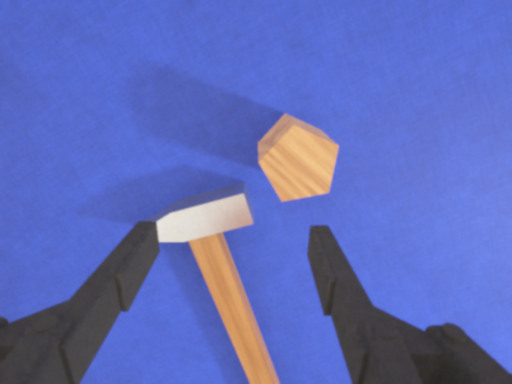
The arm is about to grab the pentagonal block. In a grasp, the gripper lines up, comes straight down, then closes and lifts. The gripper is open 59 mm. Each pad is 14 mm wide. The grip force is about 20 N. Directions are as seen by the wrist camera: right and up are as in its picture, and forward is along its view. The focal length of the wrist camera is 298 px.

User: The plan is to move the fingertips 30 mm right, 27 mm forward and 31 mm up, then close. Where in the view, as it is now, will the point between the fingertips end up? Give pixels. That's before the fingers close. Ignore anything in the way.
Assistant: [300, 165]

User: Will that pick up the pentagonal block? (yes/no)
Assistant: no
